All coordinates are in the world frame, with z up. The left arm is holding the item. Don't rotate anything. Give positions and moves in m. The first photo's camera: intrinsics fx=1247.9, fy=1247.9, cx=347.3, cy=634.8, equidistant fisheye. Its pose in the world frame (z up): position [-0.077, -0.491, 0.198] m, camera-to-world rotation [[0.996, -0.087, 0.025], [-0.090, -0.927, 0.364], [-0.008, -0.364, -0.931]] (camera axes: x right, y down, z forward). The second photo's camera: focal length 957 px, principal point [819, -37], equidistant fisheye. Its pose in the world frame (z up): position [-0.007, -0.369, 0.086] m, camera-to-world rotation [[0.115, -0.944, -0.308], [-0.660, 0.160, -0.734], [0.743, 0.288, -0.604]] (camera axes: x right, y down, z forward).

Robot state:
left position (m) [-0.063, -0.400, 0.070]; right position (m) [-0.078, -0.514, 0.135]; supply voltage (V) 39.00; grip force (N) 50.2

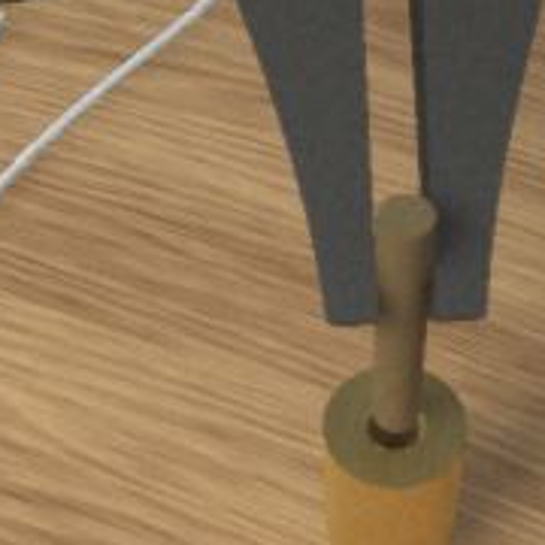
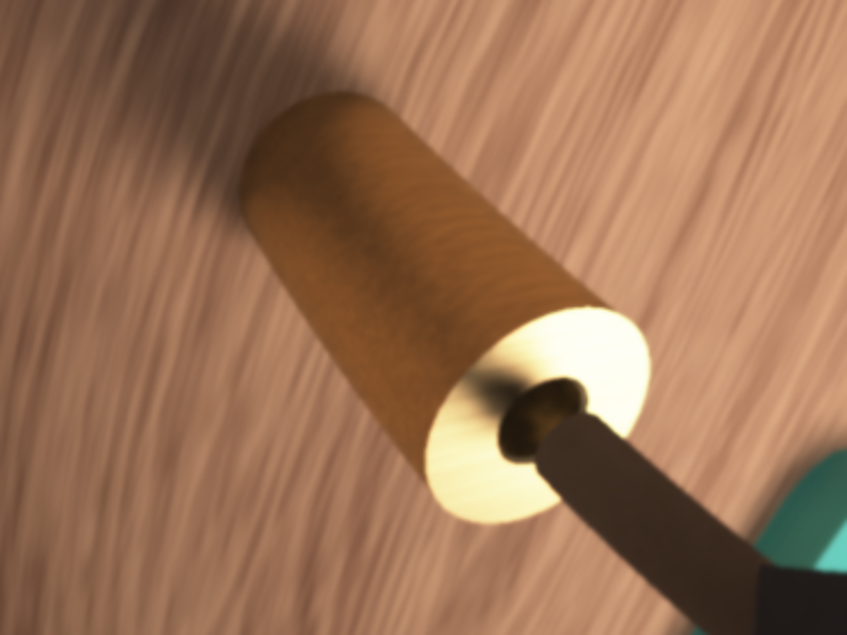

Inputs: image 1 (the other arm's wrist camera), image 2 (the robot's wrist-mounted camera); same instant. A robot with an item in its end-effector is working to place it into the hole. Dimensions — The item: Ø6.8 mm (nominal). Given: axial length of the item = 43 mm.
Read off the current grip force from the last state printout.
50.2 N
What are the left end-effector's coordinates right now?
[-0.063, -0.400, 0.070]
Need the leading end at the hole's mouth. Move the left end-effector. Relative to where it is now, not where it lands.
[0.000, 0.000, -0.003]
